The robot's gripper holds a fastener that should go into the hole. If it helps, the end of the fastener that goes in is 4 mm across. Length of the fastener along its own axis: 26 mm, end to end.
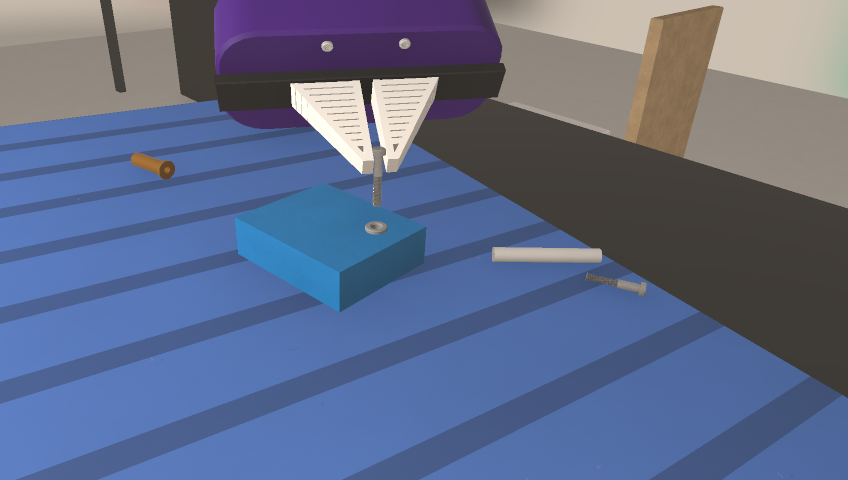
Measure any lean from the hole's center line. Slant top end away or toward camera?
toward

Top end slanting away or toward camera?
away
